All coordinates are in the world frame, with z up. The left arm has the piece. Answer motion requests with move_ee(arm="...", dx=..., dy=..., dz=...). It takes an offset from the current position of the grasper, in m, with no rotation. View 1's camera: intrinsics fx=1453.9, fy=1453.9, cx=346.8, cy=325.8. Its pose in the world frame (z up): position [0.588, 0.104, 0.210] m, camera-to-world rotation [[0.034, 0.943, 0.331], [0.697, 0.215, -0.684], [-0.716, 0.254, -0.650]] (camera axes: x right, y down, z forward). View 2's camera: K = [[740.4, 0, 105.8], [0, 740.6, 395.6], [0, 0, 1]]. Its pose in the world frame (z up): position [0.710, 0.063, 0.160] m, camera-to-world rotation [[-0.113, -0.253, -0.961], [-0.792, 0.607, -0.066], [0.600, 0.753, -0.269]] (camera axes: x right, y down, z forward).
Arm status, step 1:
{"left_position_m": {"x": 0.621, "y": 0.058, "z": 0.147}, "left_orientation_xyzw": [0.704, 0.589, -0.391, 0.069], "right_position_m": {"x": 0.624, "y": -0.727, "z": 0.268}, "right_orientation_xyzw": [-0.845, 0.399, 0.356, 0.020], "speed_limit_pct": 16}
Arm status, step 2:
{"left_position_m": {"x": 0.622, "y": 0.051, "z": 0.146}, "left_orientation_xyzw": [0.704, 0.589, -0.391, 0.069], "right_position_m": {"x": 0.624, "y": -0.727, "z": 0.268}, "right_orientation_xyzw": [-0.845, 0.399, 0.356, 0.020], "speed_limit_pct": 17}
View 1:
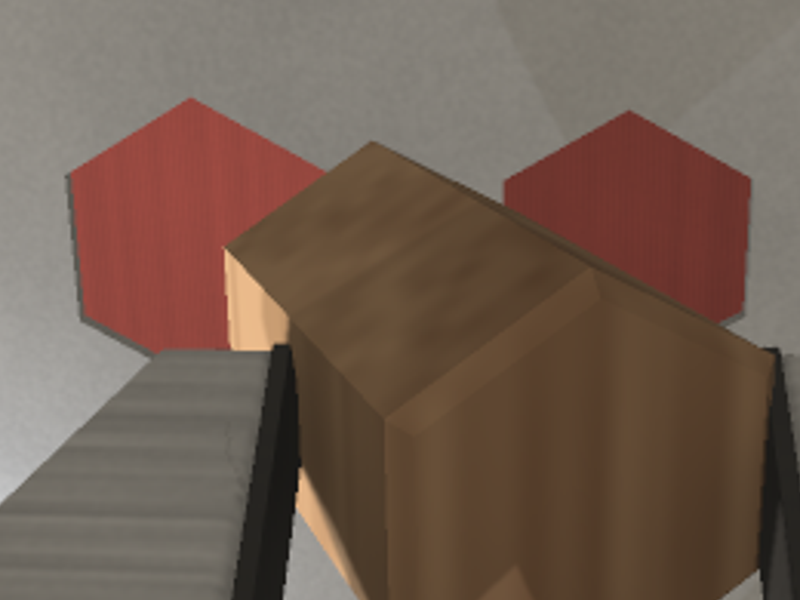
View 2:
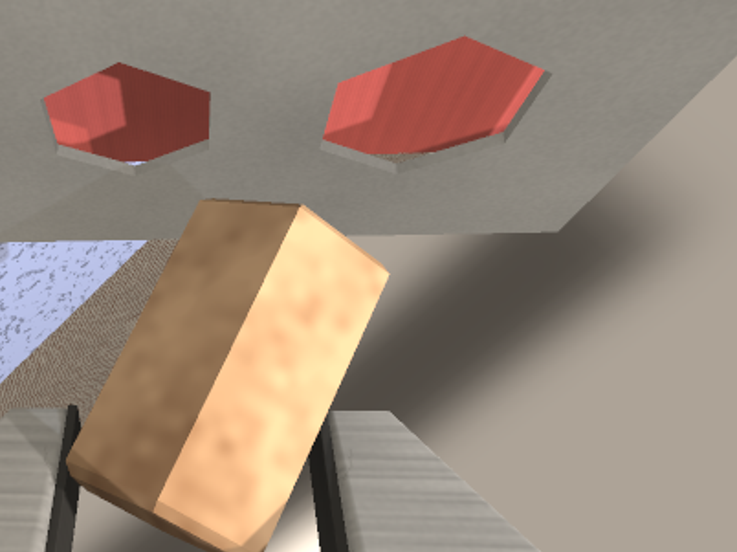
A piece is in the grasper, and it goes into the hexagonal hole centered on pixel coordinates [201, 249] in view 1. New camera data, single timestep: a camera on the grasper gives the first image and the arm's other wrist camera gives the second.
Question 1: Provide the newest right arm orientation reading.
[-0.845, 0.399, 0.356, 0.020]
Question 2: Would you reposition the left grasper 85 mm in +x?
move_ee(arm="left", dx=0.085, dy=0.000, dz=0.000)
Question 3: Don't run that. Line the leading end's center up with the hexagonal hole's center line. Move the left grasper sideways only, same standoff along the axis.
move_ee(arm="left", dx=0.001, dy=-0.013, dz=0.011)
